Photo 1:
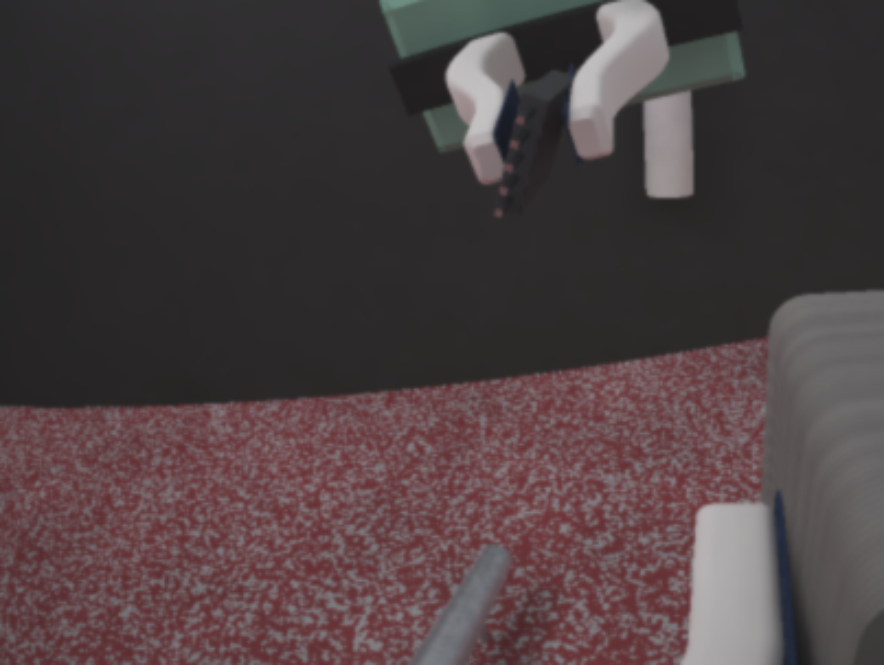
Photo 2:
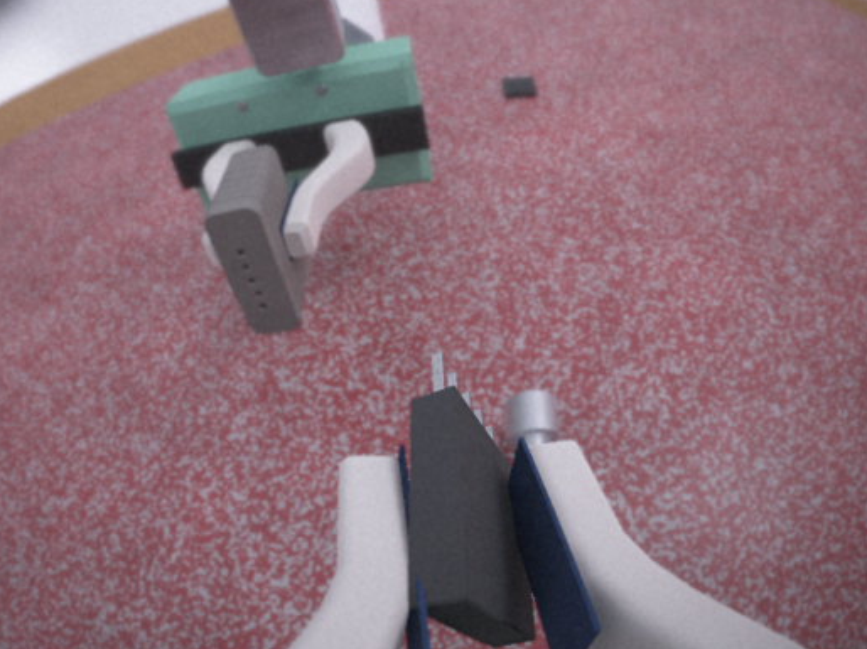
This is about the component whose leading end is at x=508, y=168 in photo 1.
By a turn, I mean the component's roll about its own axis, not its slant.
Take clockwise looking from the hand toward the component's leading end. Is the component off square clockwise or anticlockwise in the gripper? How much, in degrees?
anticlockwise, 31°
